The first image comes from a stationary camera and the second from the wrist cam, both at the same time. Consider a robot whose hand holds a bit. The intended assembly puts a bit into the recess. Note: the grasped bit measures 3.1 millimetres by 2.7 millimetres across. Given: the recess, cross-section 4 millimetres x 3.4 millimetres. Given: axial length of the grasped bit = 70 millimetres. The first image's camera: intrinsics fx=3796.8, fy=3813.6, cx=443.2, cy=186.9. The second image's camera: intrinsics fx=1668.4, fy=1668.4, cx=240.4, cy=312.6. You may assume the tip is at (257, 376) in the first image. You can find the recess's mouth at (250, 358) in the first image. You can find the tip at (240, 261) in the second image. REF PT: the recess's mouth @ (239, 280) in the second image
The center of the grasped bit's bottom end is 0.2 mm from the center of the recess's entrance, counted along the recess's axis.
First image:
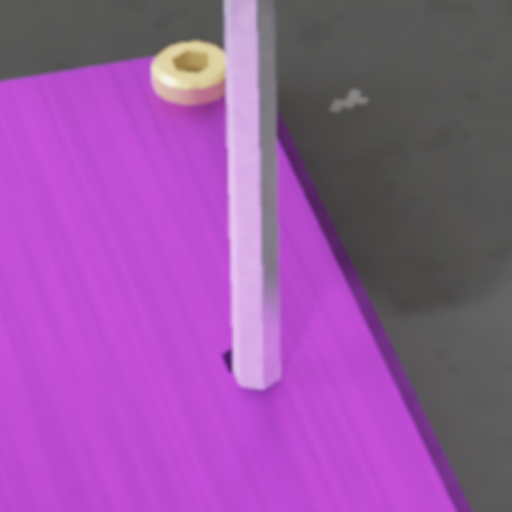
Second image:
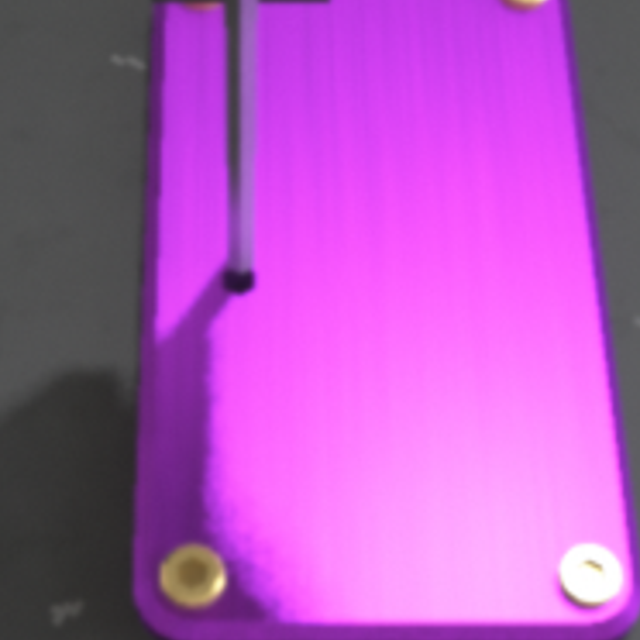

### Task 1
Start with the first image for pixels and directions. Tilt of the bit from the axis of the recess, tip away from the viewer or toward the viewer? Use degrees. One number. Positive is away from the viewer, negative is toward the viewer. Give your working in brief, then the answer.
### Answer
If it were straight, the bit would be seen about 52° from end-on
It's seen about 51° from end-on
Its back end leans 52 - 51 = 1° toward the viewer, so its tip points away from the viewer
Answer: +1

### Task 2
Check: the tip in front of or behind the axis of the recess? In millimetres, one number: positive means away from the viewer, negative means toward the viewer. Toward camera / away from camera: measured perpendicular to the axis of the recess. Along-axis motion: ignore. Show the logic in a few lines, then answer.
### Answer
The first image: tip at (257, 376), recess at (250, 358)
The second image: tip at (240, 261), recess at (239, 280)
Let g be the gap along the axis, d the offset away from the first image's camera, and s the offset to the right in the first image
s ≈ 0.4 mm
In the first image it looks -1.2 mm out along the axis: 0.79 g + 0.62 d = -1.2
In the second image it looks 1.9 mm out along the axis: 0.52 g - 0.83 d + 0.21 s = 1.9
Solving: g = 0.1 mm, d = -2.1 mm
Answer: -2.1

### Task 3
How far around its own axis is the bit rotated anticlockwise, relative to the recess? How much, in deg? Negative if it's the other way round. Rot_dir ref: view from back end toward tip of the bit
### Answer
0
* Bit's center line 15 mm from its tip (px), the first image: (253, 188)
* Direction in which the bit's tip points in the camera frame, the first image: [-0.01, 0.80, 0.60]
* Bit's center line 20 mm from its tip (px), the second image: (240, 142)
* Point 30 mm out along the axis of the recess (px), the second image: (239, 97)
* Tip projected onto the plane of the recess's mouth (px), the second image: (240, 262)
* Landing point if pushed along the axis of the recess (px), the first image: (257, 379)
